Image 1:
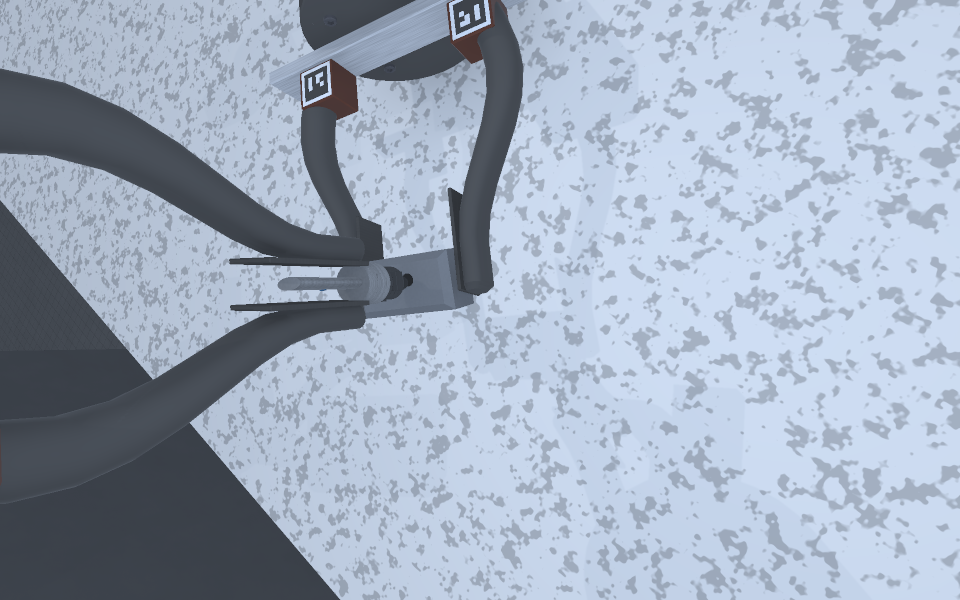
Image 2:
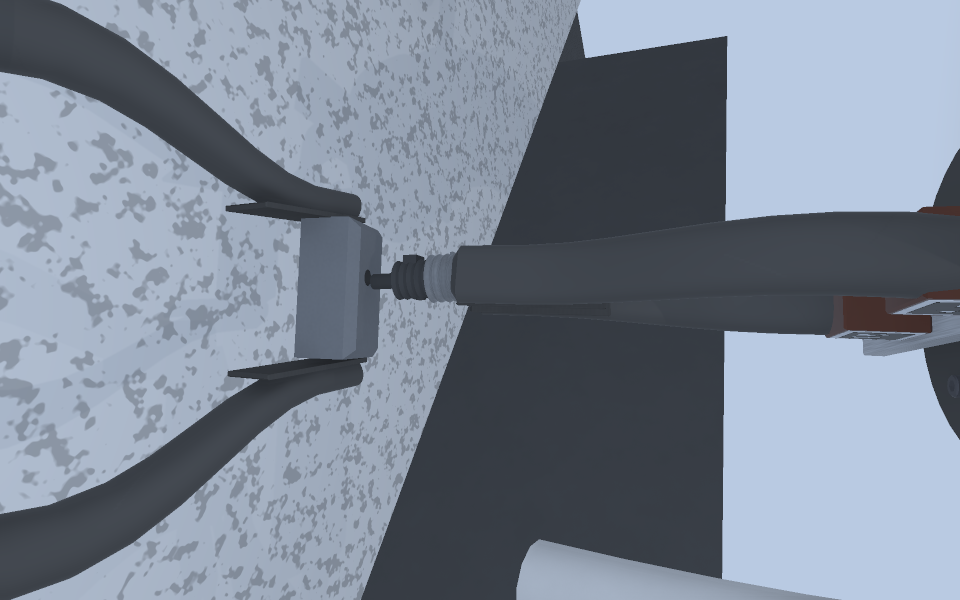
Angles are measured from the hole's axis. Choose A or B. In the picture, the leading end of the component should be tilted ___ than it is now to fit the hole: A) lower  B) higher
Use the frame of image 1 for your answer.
B
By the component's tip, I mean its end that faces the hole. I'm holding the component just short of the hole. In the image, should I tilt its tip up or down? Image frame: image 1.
Up
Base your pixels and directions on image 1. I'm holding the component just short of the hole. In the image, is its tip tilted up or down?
Down
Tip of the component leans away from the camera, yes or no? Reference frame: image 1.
Yes
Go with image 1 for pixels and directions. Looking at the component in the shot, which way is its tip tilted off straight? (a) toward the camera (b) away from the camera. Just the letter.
b
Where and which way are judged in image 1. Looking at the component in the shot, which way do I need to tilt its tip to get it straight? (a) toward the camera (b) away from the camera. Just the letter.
a
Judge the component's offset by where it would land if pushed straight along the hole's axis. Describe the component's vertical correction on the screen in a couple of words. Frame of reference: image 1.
Move it up
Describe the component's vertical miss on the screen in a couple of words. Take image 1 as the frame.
Too far down
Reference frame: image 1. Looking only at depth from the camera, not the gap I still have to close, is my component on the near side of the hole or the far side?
It's on the far side.
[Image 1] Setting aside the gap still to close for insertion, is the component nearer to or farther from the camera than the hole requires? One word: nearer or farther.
farther
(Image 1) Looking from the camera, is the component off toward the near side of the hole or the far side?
Far side
